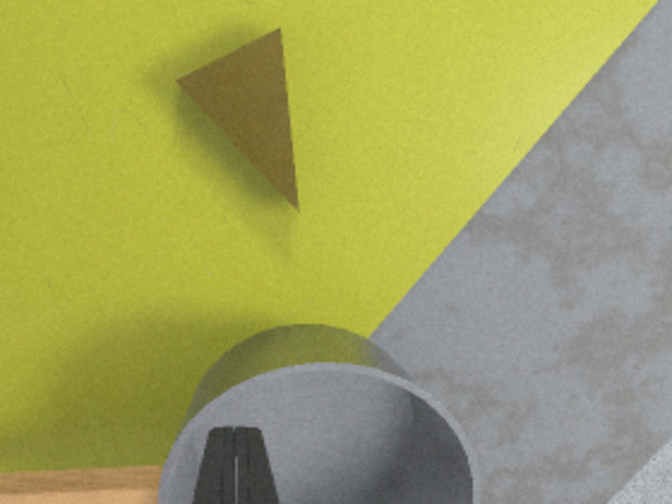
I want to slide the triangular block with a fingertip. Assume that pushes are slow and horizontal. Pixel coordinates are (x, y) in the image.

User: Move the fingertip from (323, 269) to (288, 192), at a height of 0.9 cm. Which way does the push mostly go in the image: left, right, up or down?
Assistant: up

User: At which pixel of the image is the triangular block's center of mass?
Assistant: (251, 109)

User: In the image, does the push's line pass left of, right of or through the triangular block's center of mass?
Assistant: Through it

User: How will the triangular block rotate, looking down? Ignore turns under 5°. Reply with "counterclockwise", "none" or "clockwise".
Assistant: none
